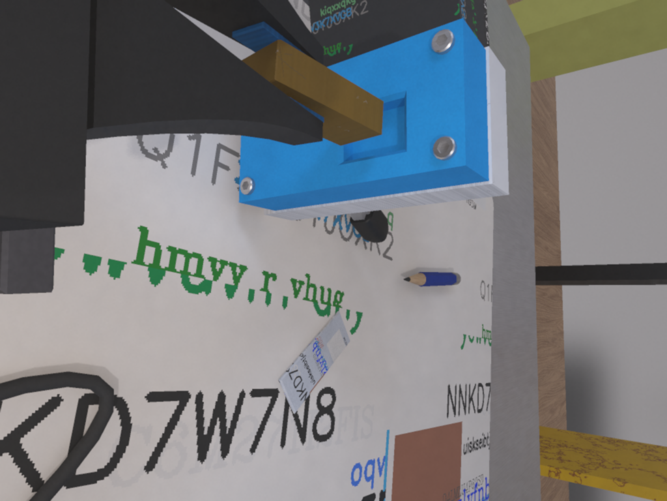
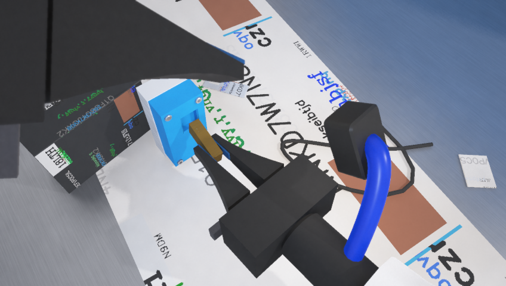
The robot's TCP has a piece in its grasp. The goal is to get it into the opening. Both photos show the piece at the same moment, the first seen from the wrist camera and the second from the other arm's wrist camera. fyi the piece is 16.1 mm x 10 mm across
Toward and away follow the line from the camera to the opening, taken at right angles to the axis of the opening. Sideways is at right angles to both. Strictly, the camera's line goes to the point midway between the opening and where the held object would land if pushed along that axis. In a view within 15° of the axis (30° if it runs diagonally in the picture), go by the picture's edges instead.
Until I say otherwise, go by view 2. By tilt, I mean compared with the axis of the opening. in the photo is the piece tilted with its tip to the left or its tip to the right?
right
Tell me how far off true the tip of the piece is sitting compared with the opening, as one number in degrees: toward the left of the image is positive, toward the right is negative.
-5°
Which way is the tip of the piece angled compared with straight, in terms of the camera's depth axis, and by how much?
Toward the camera, 6°
